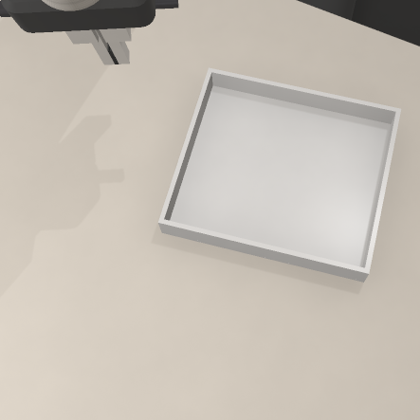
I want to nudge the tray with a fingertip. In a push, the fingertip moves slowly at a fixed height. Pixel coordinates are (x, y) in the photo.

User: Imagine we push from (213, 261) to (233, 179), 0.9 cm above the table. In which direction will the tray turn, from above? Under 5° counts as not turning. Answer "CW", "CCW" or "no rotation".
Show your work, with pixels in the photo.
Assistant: In the photo, it goes mostly up.
The center of mass is at (282, 173).
The push's line passes left of the center of mass.
Pushing up, left of the center of mass, turns it clockwise.
Answer: CW
